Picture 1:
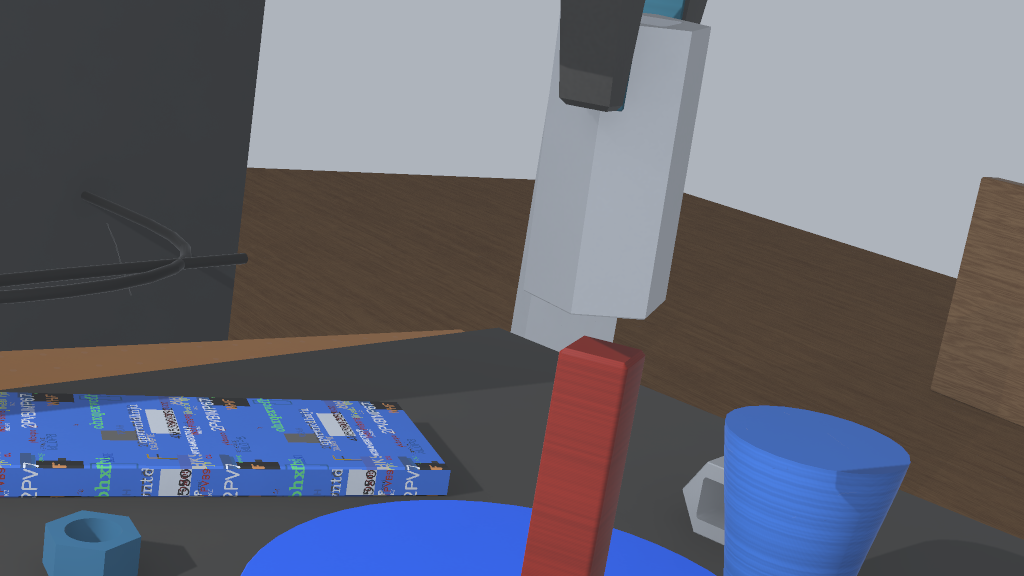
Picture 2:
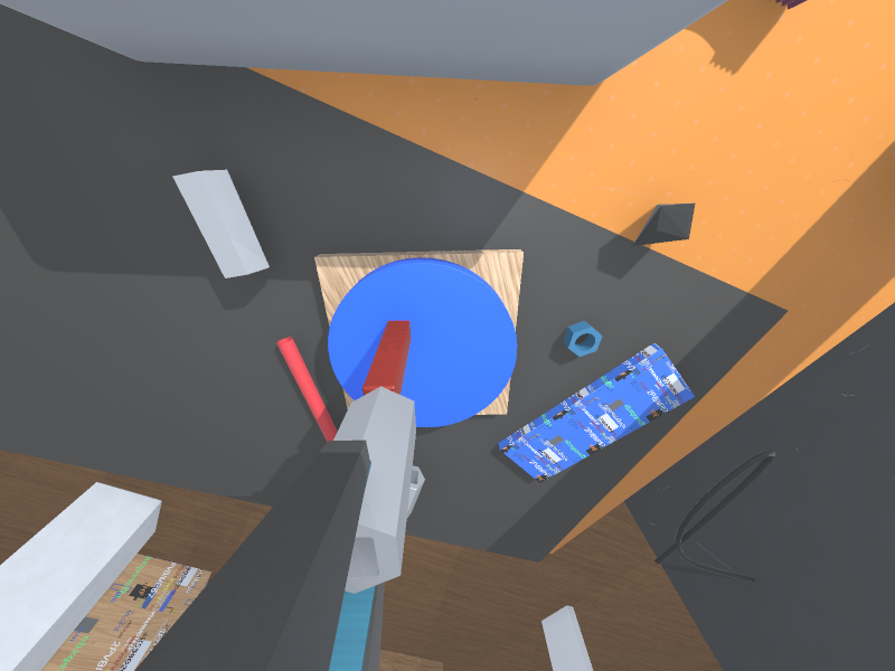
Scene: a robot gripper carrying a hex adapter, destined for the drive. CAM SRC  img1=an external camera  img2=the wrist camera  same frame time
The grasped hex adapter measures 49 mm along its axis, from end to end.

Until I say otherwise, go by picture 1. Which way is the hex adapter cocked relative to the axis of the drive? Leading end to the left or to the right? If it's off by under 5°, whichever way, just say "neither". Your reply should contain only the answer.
neither

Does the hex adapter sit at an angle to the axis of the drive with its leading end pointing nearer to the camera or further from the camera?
Further

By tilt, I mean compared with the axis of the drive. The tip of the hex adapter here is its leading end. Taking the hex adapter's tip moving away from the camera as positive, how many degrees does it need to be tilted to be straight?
-5°

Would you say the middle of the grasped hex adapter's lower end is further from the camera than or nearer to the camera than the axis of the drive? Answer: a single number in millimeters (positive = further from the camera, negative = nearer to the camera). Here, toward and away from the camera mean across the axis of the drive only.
1
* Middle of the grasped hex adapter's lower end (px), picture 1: (594, 296)
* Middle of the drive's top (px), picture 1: (603, 348)
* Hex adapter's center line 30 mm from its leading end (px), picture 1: (619, 128)
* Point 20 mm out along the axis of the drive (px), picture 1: (623, 239)
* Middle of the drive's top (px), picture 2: (380, 401)
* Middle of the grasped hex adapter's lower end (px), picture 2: (384, 416)
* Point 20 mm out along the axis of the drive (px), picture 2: (369, 439)
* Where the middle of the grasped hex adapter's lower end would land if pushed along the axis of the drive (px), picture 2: (388, 400)
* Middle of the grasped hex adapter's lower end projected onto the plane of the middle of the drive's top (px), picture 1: (586, 344)
